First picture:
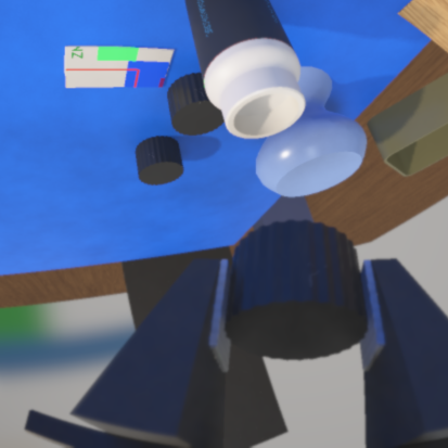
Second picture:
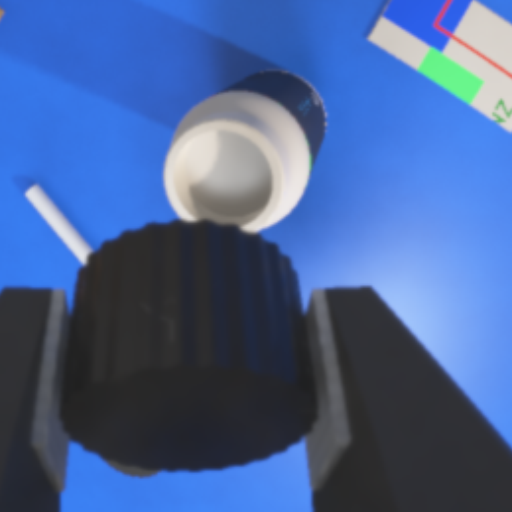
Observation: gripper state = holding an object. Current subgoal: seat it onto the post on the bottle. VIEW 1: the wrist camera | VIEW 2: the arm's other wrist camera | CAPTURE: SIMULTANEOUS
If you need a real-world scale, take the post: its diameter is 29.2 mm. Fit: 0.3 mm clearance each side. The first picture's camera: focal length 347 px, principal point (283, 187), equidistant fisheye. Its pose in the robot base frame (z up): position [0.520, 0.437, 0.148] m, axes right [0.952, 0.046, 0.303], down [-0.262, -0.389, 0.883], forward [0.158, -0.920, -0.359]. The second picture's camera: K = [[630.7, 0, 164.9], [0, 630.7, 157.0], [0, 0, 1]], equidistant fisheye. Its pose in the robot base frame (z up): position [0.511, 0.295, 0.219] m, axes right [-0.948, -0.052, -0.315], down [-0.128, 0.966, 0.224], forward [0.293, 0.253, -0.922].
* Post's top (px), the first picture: (266, 115)
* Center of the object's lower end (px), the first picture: (295, 262)
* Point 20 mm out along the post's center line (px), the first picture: (284, 164)
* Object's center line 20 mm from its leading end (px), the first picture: (296, 325)
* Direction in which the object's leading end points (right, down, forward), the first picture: [0.01, -0.65, 0.76]
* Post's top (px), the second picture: (222, 180)
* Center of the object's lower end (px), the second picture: (186, 295)
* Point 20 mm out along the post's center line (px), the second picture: (199, 206)
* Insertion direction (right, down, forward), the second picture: [0.32, -0.22, 0.92]
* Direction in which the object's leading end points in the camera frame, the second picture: [0.01, -0.65, 0.76]
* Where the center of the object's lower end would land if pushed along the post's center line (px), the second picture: (250, 200)
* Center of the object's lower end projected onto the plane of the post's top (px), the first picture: (246, 114)
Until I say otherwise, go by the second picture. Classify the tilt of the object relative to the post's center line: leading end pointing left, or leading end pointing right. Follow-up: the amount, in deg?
Left, 16°
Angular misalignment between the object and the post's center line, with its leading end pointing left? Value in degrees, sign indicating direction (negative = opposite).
16
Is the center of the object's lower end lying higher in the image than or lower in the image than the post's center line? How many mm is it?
Lower, 4.1 mm
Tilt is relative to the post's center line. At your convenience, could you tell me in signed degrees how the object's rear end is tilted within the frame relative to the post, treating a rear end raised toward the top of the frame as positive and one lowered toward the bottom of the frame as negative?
-27°
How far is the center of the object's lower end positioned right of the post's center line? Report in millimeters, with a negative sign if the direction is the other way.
6.8
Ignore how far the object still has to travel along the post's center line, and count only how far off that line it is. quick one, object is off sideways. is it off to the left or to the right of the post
to the right
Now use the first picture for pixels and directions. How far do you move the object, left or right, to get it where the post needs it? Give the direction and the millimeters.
6.3 mm right
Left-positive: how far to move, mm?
-6.3 mm
